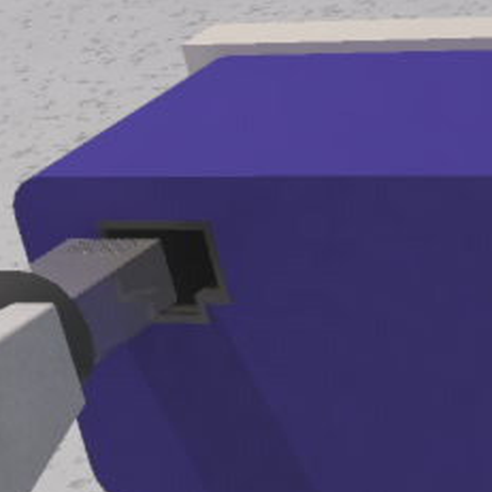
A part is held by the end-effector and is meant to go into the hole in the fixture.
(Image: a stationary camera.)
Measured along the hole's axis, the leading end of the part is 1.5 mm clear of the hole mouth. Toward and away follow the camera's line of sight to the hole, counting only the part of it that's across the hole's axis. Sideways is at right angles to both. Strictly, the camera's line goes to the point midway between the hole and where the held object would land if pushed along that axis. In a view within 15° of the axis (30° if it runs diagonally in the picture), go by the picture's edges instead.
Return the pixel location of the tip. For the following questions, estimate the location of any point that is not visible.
(124, 268)

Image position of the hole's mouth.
(162, 262)

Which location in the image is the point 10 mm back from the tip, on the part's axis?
(64, 308)

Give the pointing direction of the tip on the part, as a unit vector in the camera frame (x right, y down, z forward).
[0.42, -0.48, 0.77]

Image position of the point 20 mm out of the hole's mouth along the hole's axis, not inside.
(46, 345)

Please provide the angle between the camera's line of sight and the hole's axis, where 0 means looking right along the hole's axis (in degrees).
43

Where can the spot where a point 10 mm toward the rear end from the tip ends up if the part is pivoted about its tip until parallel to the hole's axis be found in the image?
(67, 309)

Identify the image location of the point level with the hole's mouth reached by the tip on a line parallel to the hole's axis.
(133, 262)

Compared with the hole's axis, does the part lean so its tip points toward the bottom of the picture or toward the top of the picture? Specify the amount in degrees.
1° down

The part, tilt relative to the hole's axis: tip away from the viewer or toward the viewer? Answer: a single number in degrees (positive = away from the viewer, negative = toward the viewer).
-1

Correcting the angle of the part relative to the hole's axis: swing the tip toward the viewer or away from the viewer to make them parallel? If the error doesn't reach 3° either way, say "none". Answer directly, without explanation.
none

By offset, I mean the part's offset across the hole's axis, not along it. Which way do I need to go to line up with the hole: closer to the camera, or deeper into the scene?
Closer to the camera.

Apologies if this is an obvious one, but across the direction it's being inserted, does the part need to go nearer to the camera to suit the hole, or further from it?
nearer
